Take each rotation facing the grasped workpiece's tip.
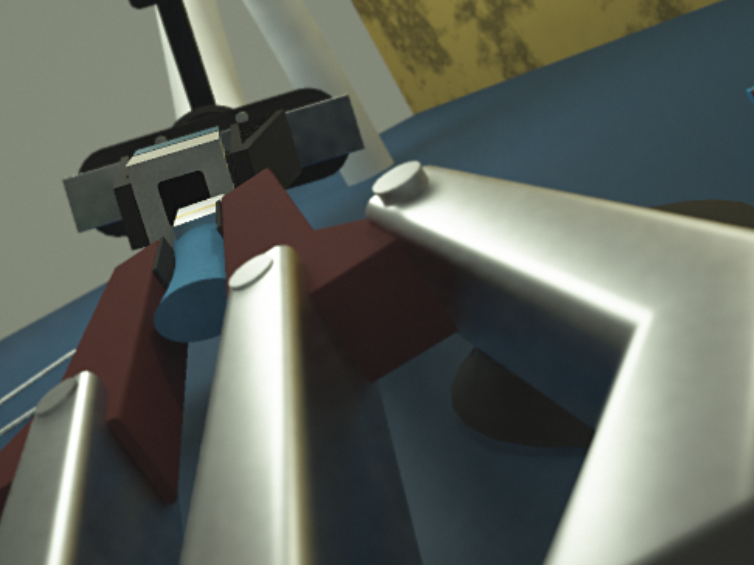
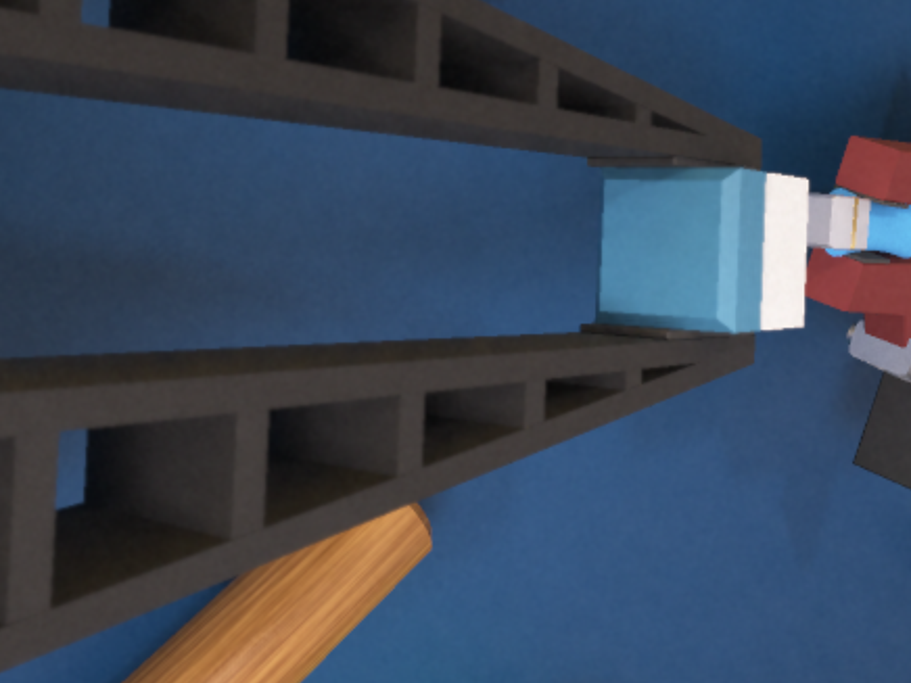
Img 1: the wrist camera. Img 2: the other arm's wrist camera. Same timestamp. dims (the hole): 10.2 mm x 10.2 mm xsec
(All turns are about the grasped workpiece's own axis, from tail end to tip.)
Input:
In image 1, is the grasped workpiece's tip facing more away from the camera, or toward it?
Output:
Away

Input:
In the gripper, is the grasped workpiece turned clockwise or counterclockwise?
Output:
Counterclockwise
